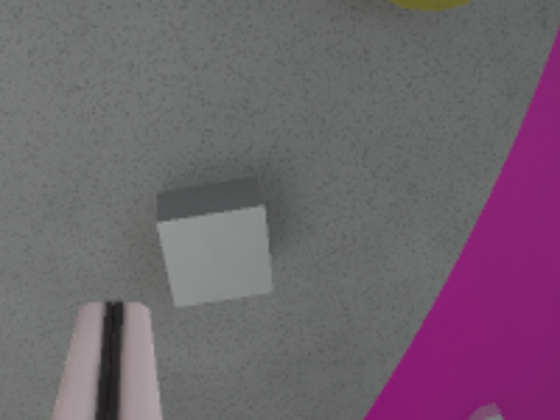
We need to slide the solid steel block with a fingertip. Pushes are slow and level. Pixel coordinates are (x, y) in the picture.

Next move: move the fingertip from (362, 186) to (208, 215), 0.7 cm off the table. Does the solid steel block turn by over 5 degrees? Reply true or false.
true

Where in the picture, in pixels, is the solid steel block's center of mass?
(215, 243)

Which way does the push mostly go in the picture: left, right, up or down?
left
